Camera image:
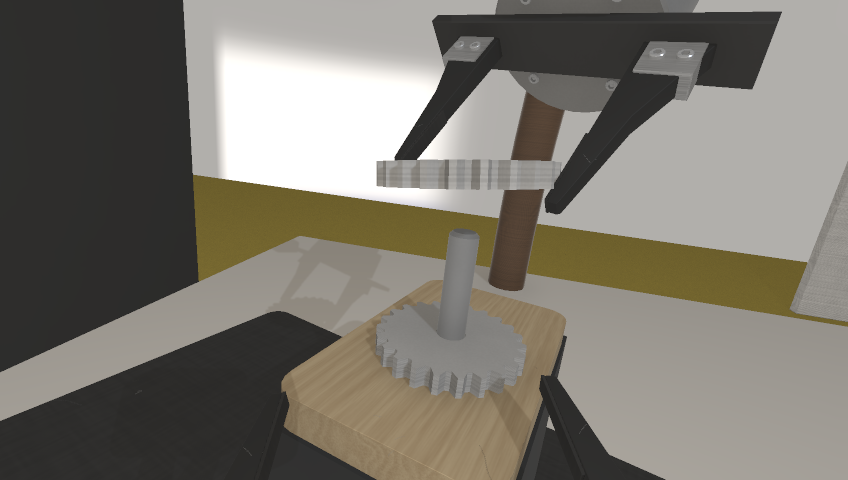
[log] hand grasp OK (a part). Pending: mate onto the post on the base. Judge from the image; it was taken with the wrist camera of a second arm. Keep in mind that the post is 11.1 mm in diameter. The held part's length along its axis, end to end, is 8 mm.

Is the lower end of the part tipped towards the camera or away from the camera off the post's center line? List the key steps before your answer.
If it were straight, the part would be seen about 83° from end-on
It's seen about 88° from end-on
Its rear end leans 88 - 83 = 5° away from the camera, so its lower end points towards the camera
Final answer: Towards
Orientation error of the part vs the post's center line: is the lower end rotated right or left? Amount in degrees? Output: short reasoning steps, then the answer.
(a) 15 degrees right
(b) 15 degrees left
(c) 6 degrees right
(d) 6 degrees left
Lower end at [465, 186]
10 mm back along its center line: [466, 154]
If it were straight, that would be at [469, 154]
The difference has a component of 3.3 px left
At about 3.14 px/mm, that's 3.3 / 3.14 = 1.1 mm
Its rear end leans asin(1.1 / 10) = 6° that way, so its lower end points right
Final answer: c
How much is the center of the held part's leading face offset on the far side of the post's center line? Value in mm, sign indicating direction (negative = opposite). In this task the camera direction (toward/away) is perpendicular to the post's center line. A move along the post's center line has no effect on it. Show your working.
Lower end at [465, 186], post at [464, 231]
Gap along the axis ≈ 17.5 mm
Pushed straight on, it lands at [458, 237]
Its miss has a component of 6.8 px towards the camera
Scale that way ≈ 0.69 px/mm
Offset = 6.8 / 0.69 = 9.9 mm
Final answer: -9.9
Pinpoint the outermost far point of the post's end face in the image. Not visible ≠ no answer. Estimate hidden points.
[465, 228]
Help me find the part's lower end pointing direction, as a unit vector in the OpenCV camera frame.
[-0.01, 0.98, 0.17]
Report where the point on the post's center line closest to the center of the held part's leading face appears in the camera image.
[471, 183]
